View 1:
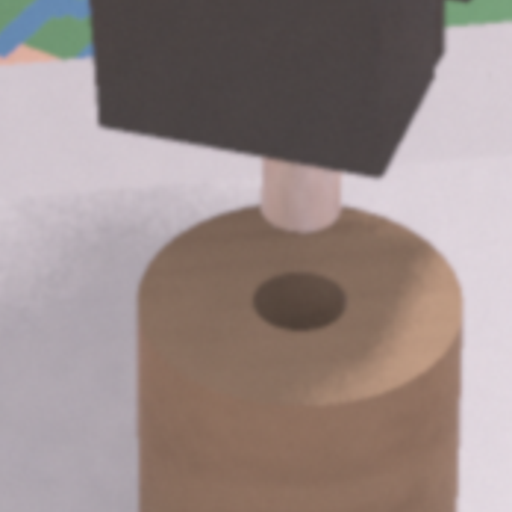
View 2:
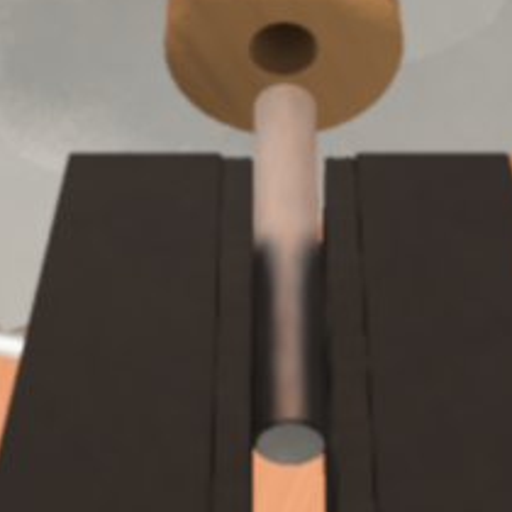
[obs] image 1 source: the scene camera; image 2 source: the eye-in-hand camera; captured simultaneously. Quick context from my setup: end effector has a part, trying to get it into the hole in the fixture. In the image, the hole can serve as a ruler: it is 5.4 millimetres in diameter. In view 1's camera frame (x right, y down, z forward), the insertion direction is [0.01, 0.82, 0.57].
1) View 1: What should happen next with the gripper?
It's lined up and straight, so slide it straight in.
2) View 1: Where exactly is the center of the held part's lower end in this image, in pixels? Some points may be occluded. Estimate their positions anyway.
[300, 210]
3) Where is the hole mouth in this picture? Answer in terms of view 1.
[299, 301]
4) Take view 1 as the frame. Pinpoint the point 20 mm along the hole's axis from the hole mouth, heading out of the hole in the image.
[302, 15]
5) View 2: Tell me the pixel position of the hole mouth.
[283, 49]
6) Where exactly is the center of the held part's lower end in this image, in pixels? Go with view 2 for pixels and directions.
[285, 105]
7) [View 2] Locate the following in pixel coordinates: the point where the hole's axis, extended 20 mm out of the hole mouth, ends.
[286, 237]
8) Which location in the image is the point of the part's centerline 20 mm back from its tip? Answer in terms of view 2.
[288, 305]
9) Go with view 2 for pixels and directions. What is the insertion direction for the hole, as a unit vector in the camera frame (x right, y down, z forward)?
[0.00, -0.65, 0.76]
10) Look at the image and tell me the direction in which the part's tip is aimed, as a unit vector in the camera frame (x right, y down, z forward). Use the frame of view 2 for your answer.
[0.00, -0.63, 0.77]
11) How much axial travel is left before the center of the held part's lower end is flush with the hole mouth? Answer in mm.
7 mm
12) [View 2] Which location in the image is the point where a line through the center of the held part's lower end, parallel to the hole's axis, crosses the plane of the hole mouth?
[284, 49]
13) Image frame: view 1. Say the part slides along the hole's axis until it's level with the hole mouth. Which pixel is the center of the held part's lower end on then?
[299, 301]
